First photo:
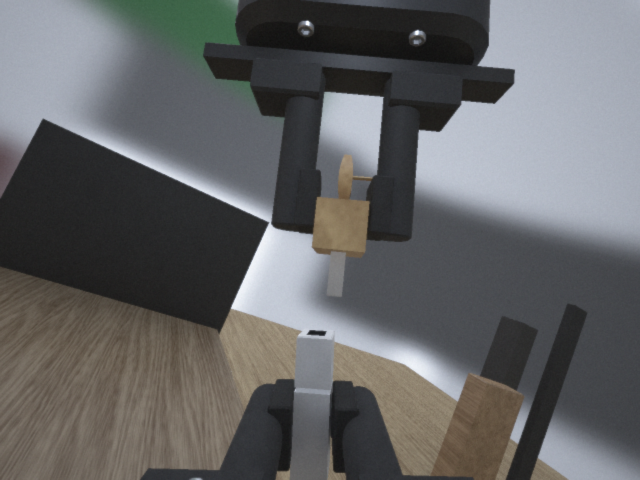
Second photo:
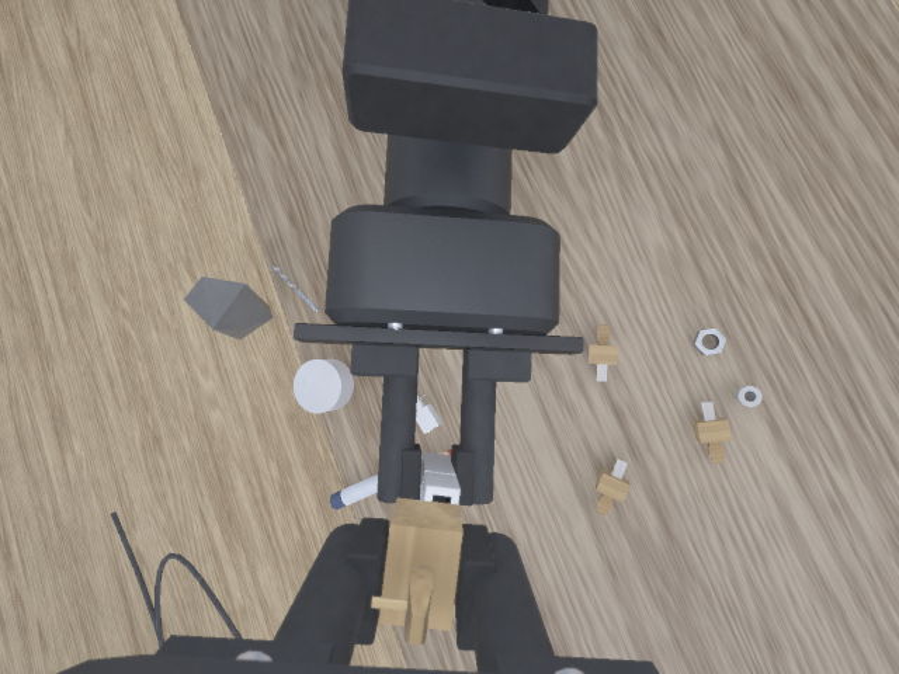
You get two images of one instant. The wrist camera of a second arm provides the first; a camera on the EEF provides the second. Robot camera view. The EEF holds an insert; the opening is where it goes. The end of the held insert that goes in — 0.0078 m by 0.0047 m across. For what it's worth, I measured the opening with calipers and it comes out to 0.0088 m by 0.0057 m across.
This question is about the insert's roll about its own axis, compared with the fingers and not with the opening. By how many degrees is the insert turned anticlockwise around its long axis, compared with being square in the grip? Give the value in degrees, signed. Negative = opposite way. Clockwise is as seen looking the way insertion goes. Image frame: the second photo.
-3
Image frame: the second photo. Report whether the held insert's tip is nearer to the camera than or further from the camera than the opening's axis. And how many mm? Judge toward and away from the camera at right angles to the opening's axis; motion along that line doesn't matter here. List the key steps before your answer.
The second photo: tip at [425, 520], opening at [440, 510]
The first photo: tip at [334, 295], opening at [316, 332]
Let g be the gap along the axis, d the offset away from the second photo's camera, and s the offset to the right in the second photo
s ≈ -4.7 mm
In the second photo it looks 1.9 mm out along the axis: 0.35 g + 0.94 d + 0.04 s = 1.9
In the first photo it looks 11.5 mm out along the axis: 0.98 g + 0.18 d - 0.03 s = 11.5
Solving: g = 12.0 mm, d = -2.2 mm
Answer: 2.2 mm nearer
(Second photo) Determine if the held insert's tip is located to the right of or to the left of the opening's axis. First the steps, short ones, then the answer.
Tip at [425, 520], opening at [440, 510]
Gap along the axis ≈ 11.9 mm
Pushed straight in, it lands at [423, 505]
Its miss has a component of 15.6 px to the left
Scale that way ≈ 3.31 px/mm
Offset = 15.6 / 3.31 = 4.7 mm
Answer: left
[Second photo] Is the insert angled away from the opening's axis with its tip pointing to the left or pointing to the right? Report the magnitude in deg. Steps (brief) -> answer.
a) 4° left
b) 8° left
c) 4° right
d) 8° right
Tip at [425, 520]
30 mm back along its center line: [420, 580]
If it were straight, that would be at [429, 575]
The difference has a component of 9.2 px to the left
At about 4.73 px/mm, that's 9.2 / 4.73 = 1.9 mm
Its tail end leans asin(1.9 / 30) = 4° that way, so its tip points to the right
Answer: c
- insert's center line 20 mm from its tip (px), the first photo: [340, 234]
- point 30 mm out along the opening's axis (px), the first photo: [321, 239]
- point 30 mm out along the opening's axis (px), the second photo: [447, 556]
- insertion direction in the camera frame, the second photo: [-0.09, 0.02, 1.00]
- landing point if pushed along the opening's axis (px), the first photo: [332, 334]
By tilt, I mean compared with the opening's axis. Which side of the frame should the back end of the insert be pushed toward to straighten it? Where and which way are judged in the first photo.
Left
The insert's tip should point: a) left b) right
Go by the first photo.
b
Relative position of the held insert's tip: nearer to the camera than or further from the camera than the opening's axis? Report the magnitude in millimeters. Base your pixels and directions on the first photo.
1.3 mm nearer
